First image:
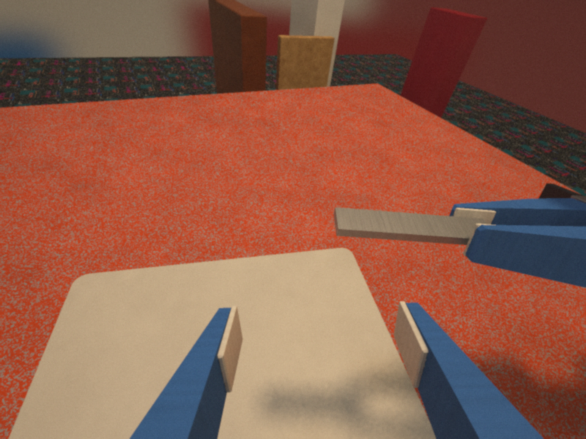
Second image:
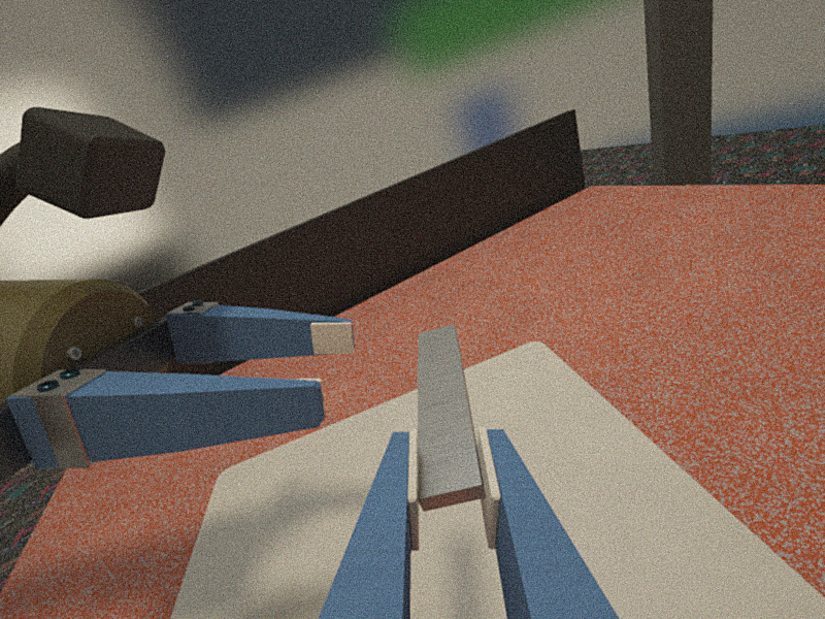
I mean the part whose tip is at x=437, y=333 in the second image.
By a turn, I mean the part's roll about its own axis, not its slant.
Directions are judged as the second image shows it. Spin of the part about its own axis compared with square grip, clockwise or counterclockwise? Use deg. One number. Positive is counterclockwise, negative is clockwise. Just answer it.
+16.4
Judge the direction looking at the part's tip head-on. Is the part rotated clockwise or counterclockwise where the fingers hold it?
Clockwise
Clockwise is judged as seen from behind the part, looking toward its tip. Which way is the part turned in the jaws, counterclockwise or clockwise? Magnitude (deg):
Counterclockwise, 16.4 degrees
